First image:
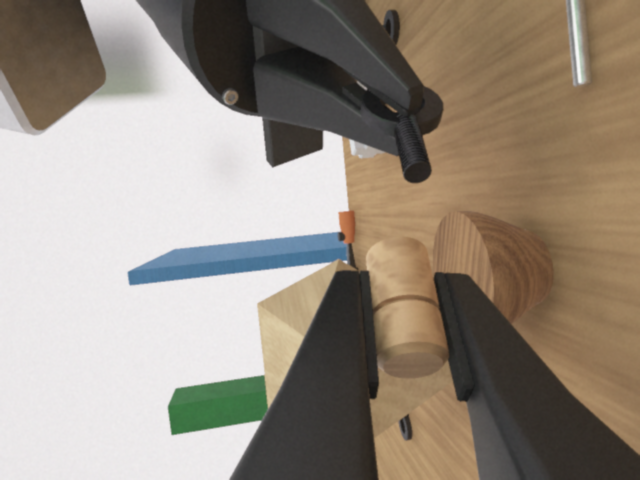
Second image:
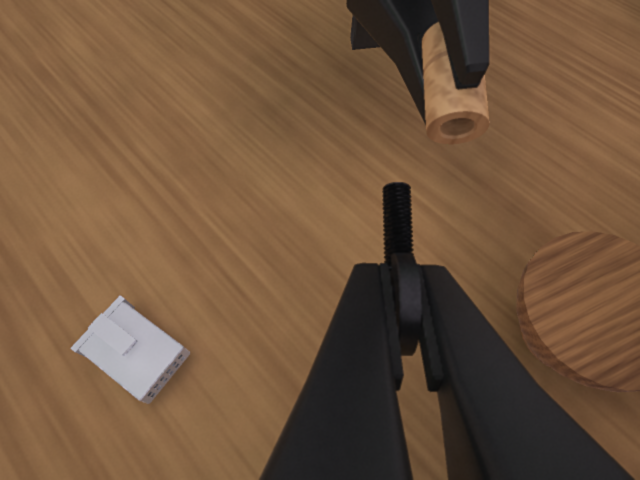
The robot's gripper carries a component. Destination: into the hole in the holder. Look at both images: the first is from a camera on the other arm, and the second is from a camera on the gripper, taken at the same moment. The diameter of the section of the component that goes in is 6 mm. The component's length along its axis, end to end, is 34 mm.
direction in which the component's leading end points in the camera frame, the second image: [0.02, -0.95, 0.30]
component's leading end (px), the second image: (396,187)
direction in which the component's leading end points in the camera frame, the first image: [0.01, 0.75, -0.66]
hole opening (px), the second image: (457,128)
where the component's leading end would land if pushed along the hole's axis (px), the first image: (427,215)
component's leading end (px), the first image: (417,173)
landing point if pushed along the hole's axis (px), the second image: (395,137)

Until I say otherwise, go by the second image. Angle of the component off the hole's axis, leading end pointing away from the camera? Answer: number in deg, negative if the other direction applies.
0
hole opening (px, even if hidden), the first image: (396,256)
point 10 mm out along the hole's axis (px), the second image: (460,172)

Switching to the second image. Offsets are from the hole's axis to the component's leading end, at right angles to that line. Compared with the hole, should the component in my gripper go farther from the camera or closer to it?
It should go closer to the camera.
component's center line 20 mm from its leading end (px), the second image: (399,281)

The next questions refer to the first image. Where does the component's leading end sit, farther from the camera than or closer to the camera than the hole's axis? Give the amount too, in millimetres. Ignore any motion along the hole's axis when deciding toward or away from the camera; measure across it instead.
10.7 mm closer

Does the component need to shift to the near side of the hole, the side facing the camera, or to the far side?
far

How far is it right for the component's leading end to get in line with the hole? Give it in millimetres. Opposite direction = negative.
-7.2
